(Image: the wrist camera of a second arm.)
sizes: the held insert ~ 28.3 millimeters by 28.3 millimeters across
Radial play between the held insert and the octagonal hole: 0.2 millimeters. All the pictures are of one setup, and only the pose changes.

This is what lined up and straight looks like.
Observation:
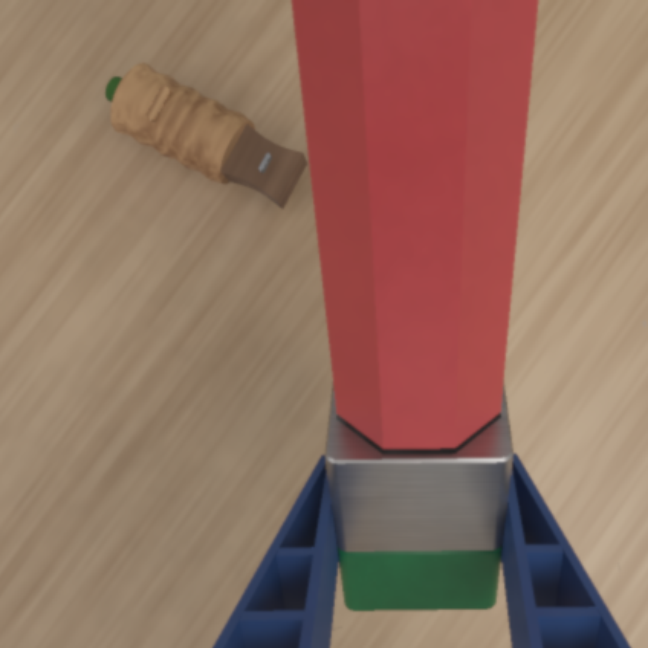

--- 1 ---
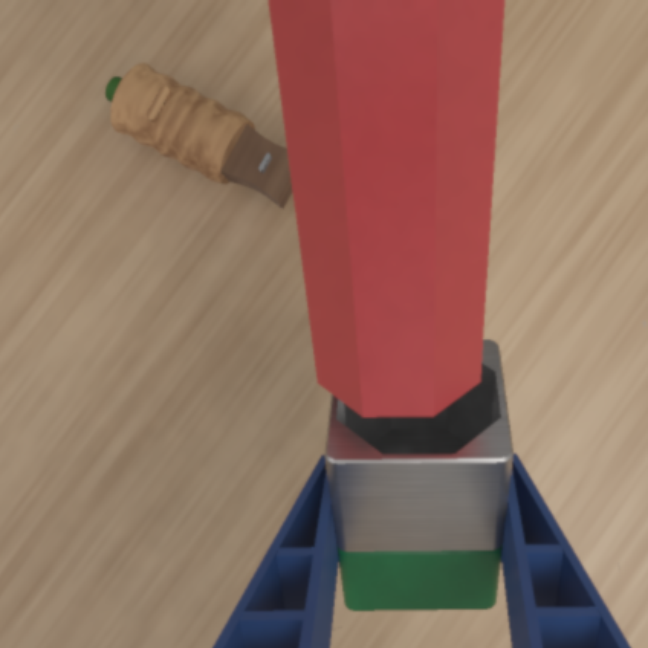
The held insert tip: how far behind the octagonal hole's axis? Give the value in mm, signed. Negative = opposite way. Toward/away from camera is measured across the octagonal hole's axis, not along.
4.2
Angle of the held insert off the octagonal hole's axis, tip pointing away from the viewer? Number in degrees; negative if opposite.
0
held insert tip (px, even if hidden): (399,365)
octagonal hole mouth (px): (418,394)
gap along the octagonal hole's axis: 3.4 mm

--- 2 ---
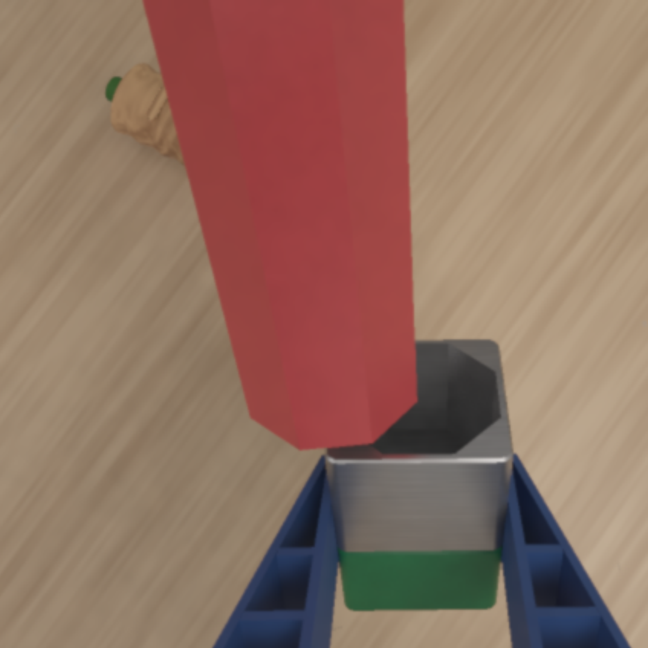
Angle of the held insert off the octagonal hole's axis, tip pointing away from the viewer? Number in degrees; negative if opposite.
2
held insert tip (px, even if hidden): (333,390)
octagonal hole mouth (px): (418,394)
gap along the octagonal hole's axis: 2.0 mm

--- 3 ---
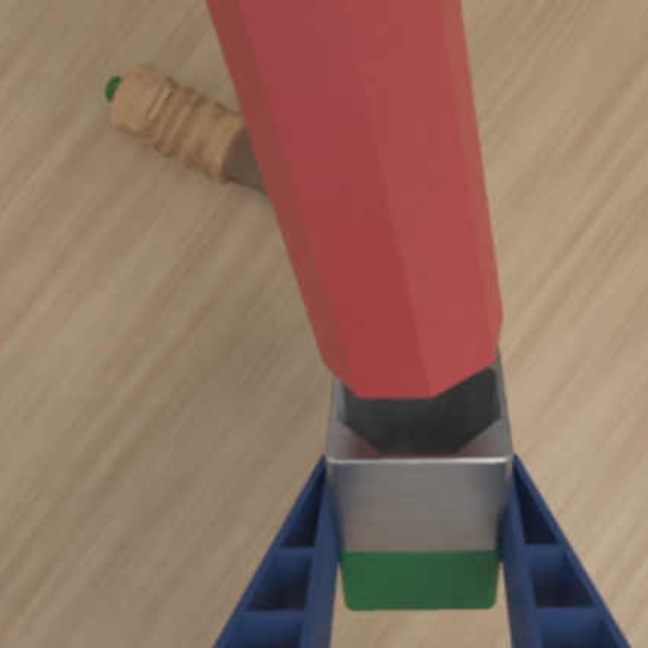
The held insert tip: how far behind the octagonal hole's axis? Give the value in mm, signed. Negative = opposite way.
-2.4
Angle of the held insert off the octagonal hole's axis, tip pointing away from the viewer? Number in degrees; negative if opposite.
-4
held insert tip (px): (415,346)
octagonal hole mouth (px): (418,394)
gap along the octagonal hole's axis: 13.4 mm

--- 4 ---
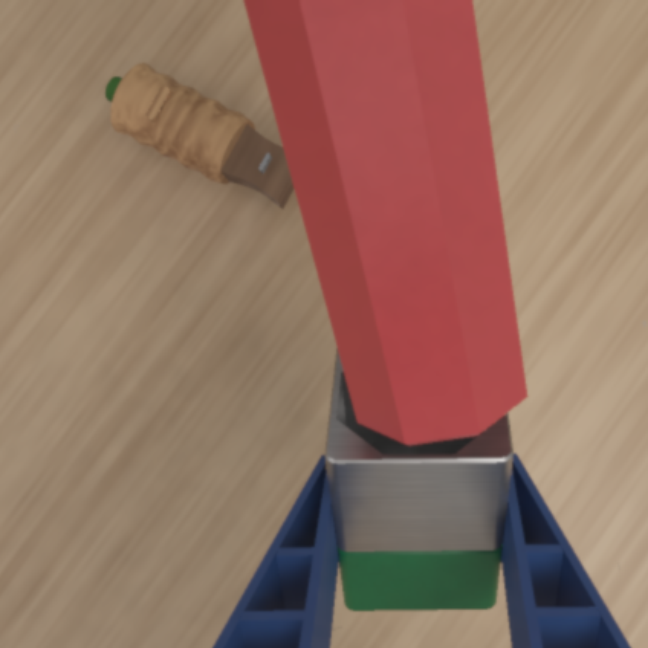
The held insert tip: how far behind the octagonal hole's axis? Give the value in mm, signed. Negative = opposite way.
-4.7
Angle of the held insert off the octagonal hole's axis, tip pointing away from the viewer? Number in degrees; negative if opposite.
-13
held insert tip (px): (442,397)
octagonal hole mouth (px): (418,394)
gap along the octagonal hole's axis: 3.9 mm

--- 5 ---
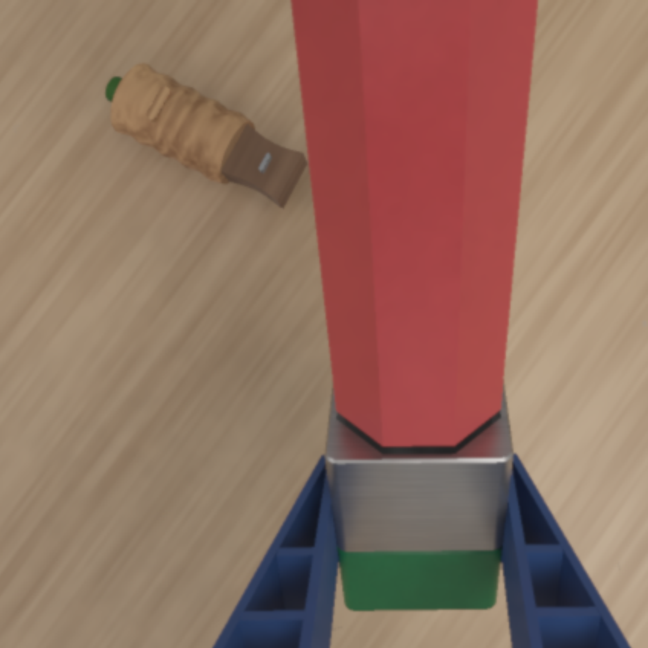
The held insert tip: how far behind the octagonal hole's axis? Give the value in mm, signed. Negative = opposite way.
-0.1
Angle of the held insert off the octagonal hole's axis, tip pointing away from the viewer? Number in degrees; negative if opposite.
0
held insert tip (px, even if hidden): (418,391)
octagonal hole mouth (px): (418,394)
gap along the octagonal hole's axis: 0.8 mm

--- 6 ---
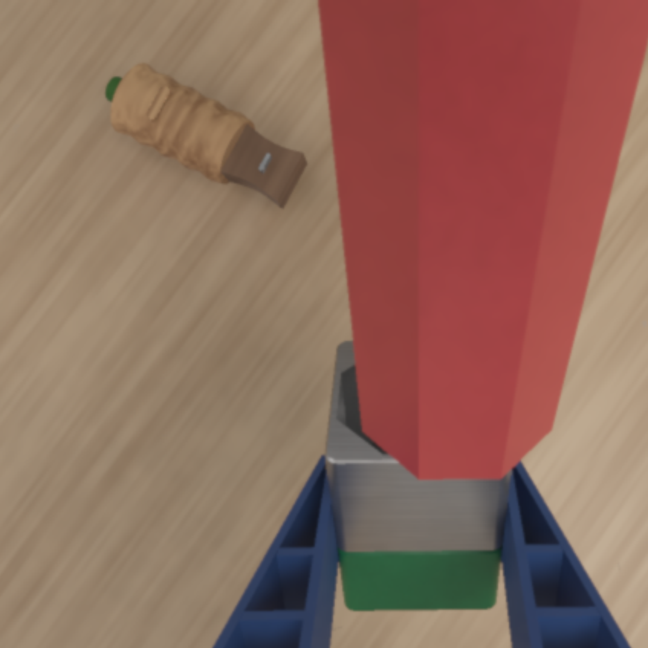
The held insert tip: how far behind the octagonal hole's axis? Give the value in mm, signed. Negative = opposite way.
-14.2
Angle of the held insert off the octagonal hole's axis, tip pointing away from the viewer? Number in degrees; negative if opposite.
10
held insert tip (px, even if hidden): (455,403)
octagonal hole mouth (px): (418,394)
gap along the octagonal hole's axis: 11.9 mm
